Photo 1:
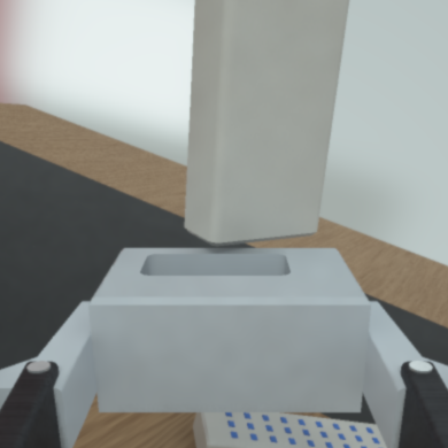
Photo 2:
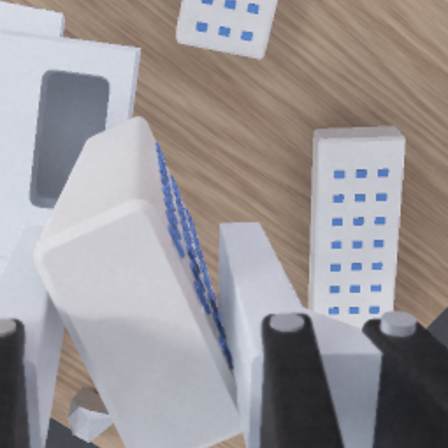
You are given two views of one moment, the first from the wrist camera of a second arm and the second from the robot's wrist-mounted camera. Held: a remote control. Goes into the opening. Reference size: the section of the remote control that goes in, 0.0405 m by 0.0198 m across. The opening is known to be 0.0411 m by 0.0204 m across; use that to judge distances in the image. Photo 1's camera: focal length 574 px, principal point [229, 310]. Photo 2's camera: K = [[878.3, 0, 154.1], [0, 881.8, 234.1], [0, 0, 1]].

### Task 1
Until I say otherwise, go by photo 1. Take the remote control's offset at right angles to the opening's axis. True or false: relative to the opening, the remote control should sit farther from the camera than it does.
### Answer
False

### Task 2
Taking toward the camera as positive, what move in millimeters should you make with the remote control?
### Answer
23.0 mm

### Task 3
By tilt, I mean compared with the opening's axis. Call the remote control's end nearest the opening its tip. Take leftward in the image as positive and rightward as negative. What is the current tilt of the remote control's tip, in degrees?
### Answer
4.3°

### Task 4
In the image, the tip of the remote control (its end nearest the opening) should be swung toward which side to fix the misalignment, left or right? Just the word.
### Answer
right

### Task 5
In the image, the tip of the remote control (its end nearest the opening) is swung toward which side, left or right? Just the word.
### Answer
left

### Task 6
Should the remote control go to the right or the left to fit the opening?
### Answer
It should go to the left.
